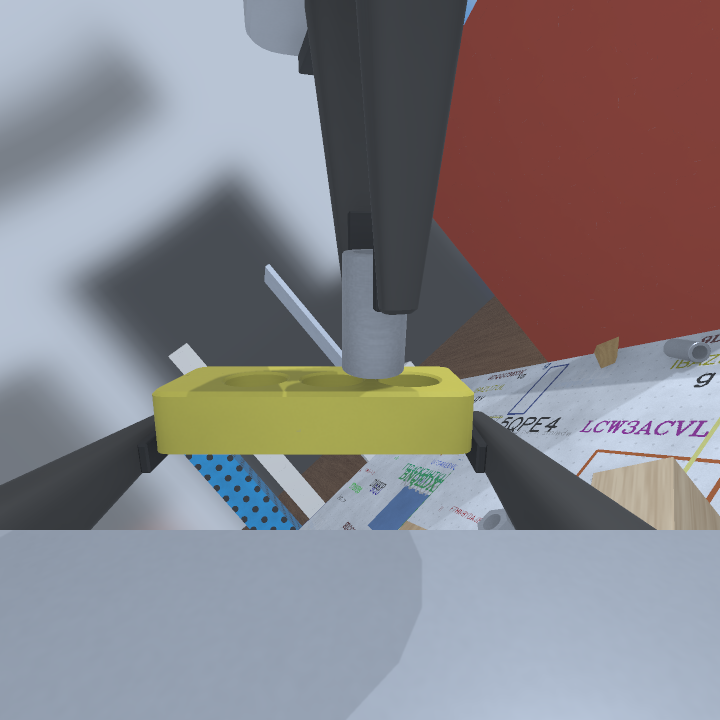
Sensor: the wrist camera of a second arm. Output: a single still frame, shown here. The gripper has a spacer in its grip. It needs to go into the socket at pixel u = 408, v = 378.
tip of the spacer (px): [372, 367]
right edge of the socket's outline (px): [439, 379]
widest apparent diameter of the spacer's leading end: 62 px
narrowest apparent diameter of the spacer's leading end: 23 px
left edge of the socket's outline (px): [377, 378]
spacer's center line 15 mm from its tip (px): [374, 312]
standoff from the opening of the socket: 4.0 mm
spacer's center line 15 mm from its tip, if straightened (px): [373, 311]
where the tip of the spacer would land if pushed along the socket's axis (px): [372, 381]

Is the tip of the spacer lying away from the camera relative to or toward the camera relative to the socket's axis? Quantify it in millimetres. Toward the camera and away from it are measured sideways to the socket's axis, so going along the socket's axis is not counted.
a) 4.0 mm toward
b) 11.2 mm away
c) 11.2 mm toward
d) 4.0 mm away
a

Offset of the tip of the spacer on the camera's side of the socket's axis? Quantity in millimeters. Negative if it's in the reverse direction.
4.0

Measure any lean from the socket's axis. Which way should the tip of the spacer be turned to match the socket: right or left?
Right

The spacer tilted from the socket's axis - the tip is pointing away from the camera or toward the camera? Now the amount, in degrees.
away, 10°

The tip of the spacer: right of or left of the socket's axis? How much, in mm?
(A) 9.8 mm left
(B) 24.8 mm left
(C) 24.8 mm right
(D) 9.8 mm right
A

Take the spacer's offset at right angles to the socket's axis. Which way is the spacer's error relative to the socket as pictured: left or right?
Left
